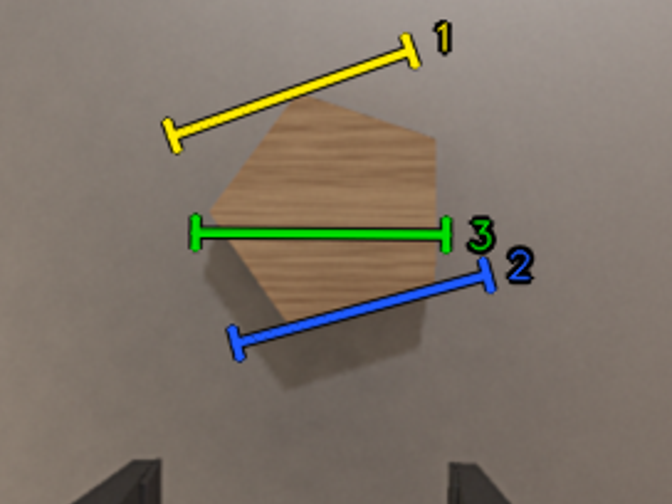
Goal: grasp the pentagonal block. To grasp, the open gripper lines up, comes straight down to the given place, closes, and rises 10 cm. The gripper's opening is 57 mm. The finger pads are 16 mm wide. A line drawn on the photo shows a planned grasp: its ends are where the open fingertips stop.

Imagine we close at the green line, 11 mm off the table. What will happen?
It's held firmly, and lifts cleanly.
